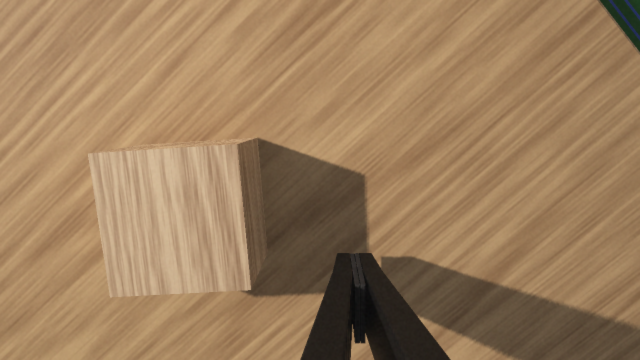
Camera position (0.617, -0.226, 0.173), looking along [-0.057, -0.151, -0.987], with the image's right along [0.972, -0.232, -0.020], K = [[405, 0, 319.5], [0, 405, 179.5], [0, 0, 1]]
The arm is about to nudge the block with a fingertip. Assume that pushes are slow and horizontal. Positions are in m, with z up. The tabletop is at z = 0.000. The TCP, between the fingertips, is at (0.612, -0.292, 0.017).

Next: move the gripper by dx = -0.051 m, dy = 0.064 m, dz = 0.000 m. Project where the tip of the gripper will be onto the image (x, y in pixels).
(191, 153)

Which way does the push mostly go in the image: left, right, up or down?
left

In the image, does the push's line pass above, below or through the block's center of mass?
Above it

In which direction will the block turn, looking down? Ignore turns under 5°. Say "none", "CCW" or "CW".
CCW
